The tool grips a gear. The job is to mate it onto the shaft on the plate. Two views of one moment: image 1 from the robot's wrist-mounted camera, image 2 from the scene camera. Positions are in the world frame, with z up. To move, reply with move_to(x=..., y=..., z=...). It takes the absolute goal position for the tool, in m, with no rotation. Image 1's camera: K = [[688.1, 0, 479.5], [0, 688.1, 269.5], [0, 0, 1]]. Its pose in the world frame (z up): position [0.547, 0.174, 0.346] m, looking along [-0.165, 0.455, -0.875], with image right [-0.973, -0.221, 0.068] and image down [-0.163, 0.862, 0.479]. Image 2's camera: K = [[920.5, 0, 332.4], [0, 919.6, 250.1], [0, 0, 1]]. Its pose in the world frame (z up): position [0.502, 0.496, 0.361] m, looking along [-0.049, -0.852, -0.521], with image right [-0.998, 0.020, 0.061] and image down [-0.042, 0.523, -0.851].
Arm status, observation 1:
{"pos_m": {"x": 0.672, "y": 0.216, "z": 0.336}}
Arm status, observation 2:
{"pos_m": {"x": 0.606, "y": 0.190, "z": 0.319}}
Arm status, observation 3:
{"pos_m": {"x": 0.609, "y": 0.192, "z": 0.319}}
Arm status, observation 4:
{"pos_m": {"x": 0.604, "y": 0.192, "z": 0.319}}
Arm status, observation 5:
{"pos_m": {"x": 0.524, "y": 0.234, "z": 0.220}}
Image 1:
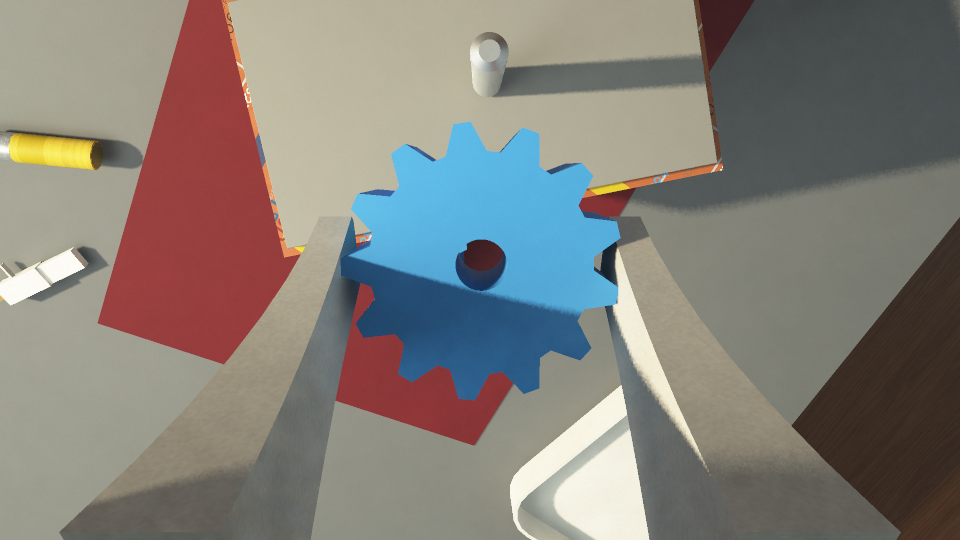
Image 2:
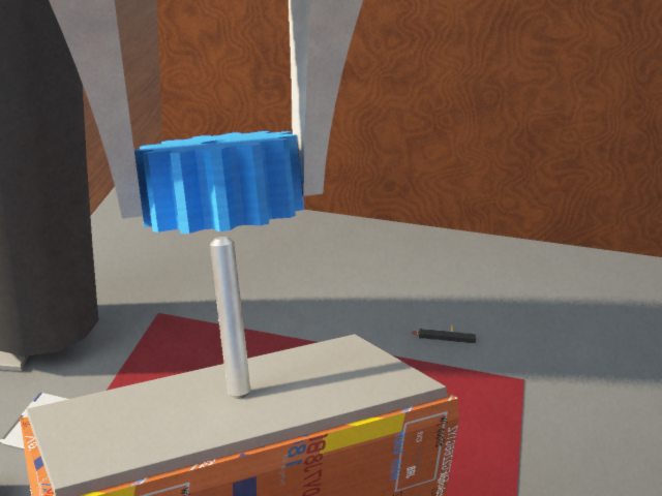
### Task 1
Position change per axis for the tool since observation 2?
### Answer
{"x": -0.082, "y": 0.044, "z": -0.099}
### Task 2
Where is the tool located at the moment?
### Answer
{"x": 0.524, "y": 0.234, "z": 0.220}
